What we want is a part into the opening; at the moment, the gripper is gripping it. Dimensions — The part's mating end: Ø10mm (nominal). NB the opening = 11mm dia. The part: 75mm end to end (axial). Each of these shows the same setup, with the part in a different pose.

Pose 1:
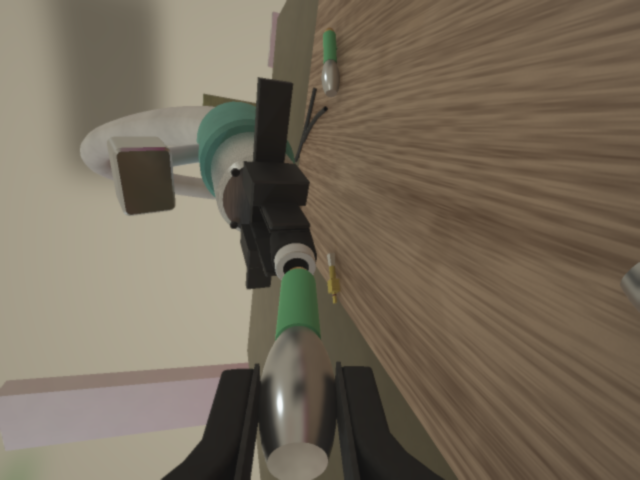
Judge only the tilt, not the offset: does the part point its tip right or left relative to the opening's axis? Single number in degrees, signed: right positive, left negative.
+5

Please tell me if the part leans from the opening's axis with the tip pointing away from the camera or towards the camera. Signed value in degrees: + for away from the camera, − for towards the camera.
+12

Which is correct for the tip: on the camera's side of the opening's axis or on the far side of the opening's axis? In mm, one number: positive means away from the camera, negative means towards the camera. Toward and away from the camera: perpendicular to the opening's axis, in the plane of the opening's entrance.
-1.8

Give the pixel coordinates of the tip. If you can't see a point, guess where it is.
(298, 277)

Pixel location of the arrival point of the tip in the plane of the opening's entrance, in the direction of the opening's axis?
(296, 265)

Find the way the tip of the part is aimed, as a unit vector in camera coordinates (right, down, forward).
[-0.06, -0.37, 0.93]

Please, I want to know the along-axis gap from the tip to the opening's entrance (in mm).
8.3

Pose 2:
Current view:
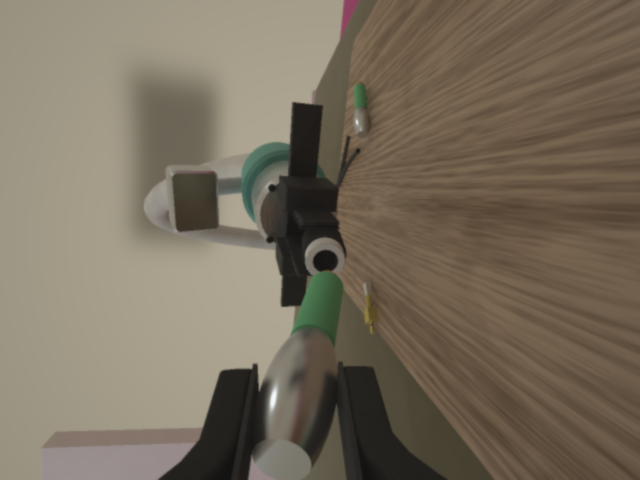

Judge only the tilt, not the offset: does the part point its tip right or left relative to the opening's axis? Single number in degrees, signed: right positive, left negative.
+11

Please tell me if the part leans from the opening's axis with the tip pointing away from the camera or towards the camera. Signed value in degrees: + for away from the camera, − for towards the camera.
+3

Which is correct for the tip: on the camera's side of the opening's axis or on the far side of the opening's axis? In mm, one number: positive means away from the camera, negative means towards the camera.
+2.4

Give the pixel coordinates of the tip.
(328, 280)

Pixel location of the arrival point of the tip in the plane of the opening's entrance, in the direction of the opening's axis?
(325, 266)

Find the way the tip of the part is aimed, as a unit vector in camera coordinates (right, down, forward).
[0.15, -0.35, 0.93]

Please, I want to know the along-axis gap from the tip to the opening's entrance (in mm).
13.3
